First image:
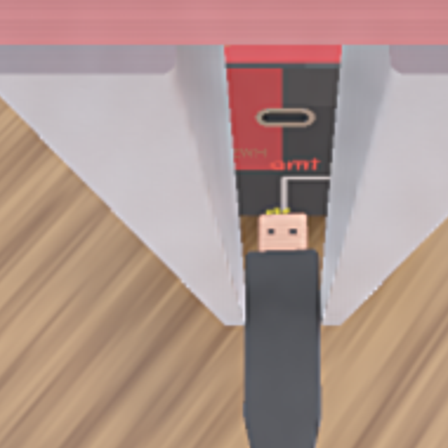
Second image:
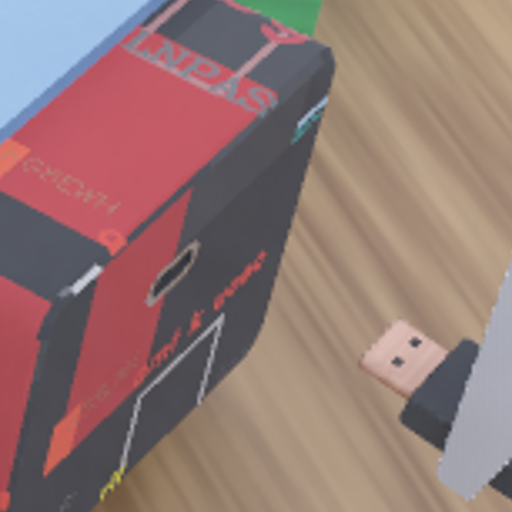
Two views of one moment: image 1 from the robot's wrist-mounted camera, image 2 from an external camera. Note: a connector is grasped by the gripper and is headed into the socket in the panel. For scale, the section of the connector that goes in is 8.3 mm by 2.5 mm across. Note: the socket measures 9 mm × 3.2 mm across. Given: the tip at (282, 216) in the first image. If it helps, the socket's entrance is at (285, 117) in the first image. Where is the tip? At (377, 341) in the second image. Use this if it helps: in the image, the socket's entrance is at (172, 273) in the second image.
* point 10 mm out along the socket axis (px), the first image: (285, 161)
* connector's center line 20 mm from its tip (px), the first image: (282, 329)
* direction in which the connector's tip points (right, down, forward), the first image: [0.00, -0.96, 0.29]
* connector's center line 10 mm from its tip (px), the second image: (454, 393)
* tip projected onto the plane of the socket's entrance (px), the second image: (179, 237)
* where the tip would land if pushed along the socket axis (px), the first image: (282, 96)

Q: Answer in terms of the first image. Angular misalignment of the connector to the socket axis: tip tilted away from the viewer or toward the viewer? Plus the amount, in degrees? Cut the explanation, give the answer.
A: toward, 9.2°

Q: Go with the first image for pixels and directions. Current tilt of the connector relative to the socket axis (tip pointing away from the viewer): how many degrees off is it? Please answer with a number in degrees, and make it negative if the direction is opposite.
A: -9.2

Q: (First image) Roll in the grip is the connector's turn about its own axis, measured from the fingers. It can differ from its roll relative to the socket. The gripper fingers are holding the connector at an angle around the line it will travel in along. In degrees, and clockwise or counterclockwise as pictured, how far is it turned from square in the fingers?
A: 6.2 degrees, counterclockwise

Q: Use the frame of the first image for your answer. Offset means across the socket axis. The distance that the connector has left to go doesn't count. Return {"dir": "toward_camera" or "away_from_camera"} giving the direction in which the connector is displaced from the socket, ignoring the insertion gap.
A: {"dir": "toward_camera"}

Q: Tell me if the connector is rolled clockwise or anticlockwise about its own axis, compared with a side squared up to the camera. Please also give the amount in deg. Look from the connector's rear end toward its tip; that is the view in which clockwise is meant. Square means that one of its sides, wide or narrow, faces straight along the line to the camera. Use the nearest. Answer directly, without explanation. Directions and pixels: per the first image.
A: anticlockwise, 6.2°

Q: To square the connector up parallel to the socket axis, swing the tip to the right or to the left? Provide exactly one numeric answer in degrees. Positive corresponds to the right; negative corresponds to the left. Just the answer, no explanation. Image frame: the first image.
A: -0.1

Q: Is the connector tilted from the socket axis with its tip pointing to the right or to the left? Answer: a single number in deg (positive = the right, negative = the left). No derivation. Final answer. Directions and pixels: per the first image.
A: 0.1

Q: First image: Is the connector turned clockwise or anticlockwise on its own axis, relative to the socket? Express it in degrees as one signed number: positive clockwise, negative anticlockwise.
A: -6.2

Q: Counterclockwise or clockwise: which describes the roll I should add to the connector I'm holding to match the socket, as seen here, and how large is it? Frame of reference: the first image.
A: Clockwise, 6.2°.
